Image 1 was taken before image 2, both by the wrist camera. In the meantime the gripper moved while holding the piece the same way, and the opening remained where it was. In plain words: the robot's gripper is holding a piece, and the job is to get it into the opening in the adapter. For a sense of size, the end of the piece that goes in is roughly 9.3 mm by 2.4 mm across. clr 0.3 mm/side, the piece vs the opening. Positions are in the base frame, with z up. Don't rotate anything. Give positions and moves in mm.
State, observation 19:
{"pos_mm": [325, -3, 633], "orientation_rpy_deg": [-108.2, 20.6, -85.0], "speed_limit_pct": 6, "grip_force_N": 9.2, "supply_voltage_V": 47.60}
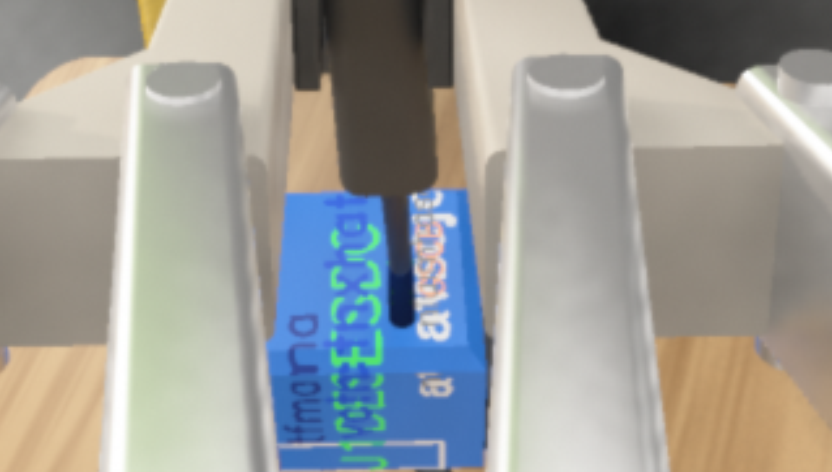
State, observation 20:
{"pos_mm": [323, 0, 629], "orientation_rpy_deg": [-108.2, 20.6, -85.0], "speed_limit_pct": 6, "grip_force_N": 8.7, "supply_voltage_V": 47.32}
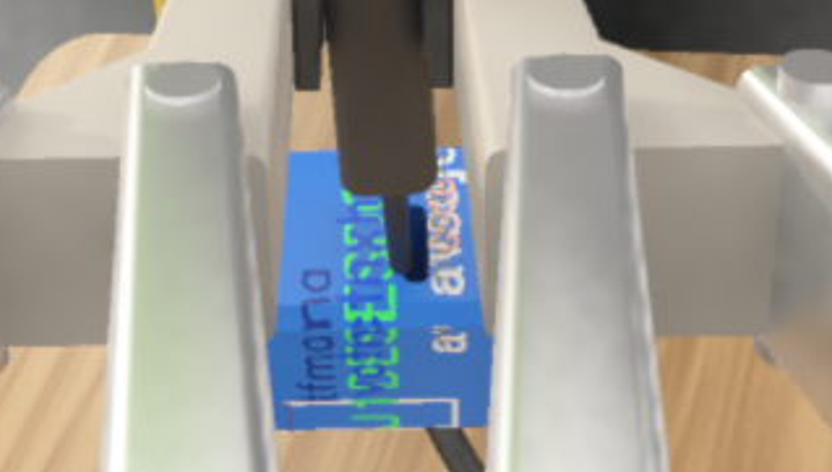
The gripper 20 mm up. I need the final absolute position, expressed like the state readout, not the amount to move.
[323, 0, 649]
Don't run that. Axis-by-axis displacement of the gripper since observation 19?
[-2, 3, -4]
